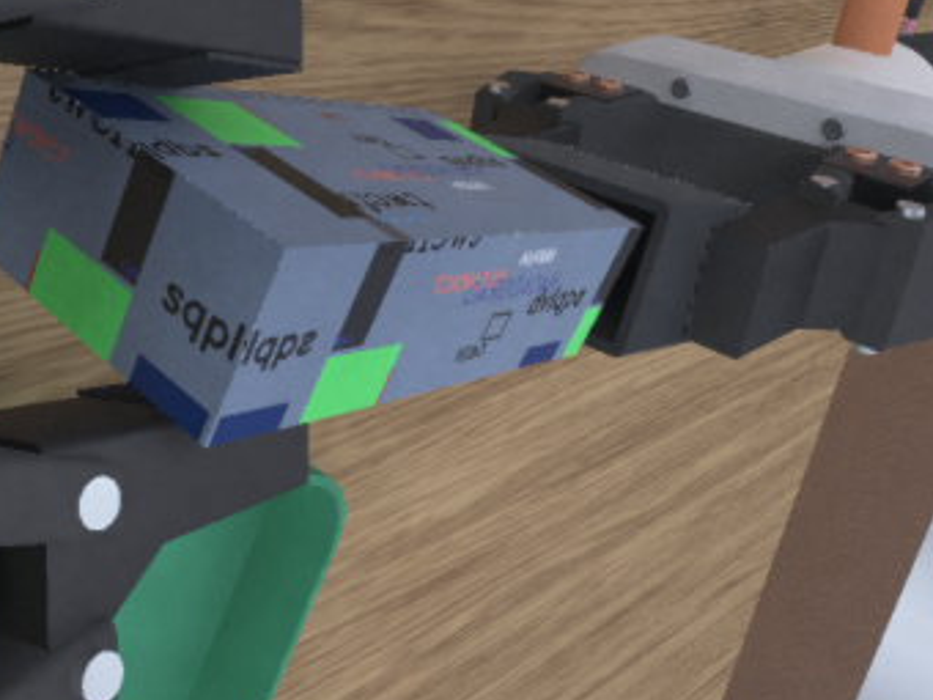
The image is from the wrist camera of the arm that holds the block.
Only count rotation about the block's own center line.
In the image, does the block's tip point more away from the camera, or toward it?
away
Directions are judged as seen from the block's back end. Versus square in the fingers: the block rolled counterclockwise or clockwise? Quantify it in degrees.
clockwise, 29°
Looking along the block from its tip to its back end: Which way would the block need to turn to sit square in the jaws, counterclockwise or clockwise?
clockwise
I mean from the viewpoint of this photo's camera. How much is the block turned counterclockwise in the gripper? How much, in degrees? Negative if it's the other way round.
-29
